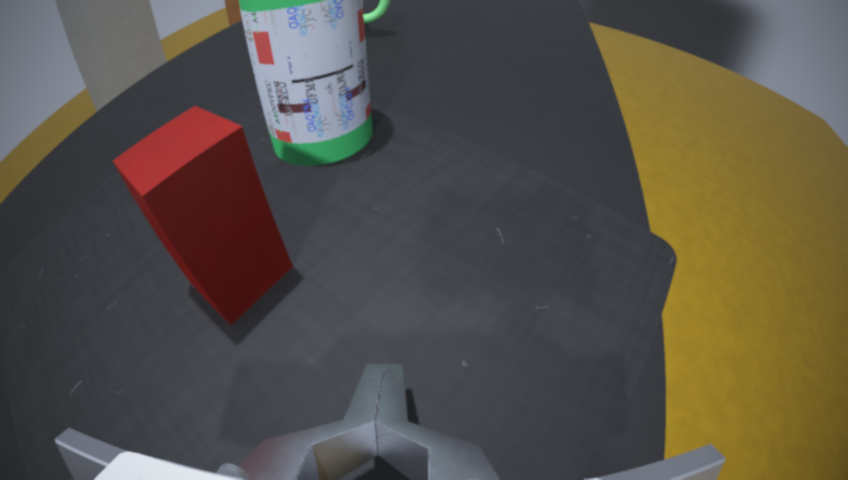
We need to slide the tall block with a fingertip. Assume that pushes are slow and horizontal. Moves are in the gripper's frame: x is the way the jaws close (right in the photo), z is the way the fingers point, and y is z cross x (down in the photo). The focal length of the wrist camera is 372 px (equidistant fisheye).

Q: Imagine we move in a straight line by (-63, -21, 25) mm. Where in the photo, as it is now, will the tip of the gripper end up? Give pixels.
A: (225, 287)

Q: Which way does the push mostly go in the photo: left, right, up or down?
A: left

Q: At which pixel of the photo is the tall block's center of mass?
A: (207, 219)

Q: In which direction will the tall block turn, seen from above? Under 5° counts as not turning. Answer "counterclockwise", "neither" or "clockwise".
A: clockwise
